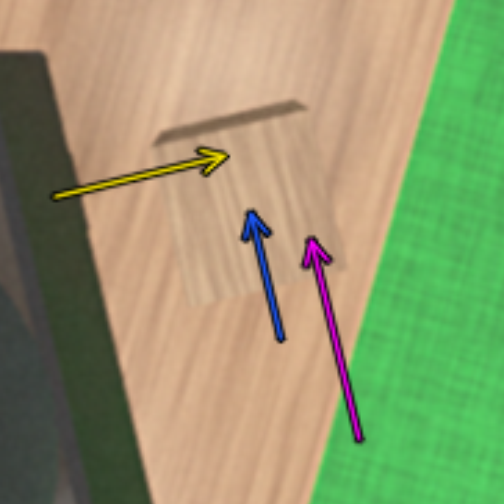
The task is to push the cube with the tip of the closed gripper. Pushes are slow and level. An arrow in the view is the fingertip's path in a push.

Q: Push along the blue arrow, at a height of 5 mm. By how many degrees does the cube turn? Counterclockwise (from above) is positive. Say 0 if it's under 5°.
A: 0
